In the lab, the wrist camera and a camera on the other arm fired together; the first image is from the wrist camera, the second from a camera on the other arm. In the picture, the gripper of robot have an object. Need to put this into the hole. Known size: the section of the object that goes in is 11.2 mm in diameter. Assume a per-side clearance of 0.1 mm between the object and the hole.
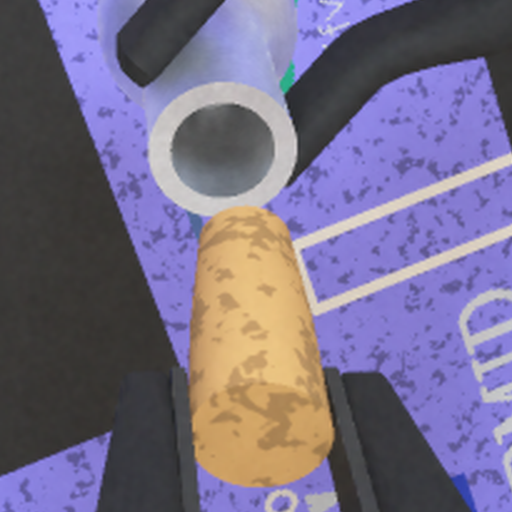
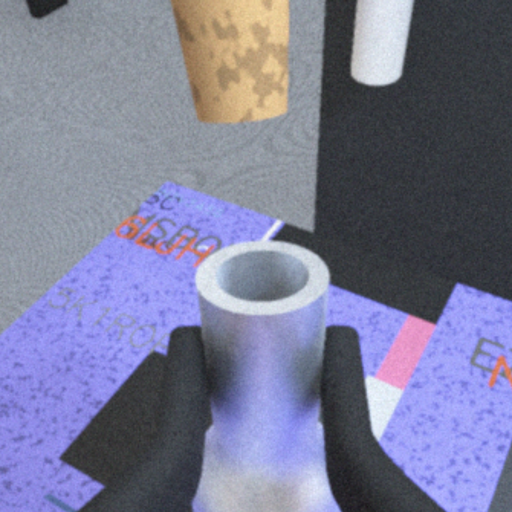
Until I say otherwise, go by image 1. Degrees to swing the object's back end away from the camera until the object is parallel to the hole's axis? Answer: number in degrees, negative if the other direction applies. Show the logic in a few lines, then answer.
Tip at [244, 242]
20 mm back along its center line: [256, 384]
If it were straight, that would be at [267, 353]
The difference has a component of 29.8 px farther from the camera
At about 9.98 px/mm, that's 29.8 / 9.98 = 3.0 mm
Its back end leans asin(3.0 / 20) = 9° that way, so its tip points closer to the camera
Answer: -9
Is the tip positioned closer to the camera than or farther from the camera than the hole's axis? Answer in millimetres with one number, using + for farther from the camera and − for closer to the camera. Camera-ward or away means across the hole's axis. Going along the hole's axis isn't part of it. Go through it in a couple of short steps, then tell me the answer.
Image 1: tip at [244, 242], hole at [222, 151]
Image 2: tip at [242, 114], hole at [262, 274]
Let g be the gap along the axis, d the offset away from image 1's camera, and s the offset to the right in image 1
s ≈ 0.3 mm
In image 1 it looks 9.2 mm out along the axis: 0.42 g + 0.91 d = 9.2
In image 2 it looks 15.8 mm out along the axis: 0.84 g + 0.34 d - 0.43 s = 15.8
Solving: g = 18.3 mm, d = 1.7 mm
Answer: 1.7
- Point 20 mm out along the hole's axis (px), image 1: [239, 235]
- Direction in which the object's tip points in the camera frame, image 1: [0.04, -0.52, 0.85]
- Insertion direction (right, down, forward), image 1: [0.00, -0.38, 0.93]
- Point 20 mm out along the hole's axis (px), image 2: [258, 97]
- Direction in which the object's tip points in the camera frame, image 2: [0.08, 0.82, 0.56]
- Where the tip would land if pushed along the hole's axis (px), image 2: [249, 270]
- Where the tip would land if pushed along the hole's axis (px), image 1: [228, 165]
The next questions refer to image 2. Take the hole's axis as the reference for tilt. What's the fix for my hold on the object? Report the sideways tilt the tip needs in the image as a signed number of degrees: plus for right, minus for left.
-4°
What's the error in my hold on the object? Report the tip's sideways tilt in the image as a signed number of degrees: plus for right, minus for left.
4°
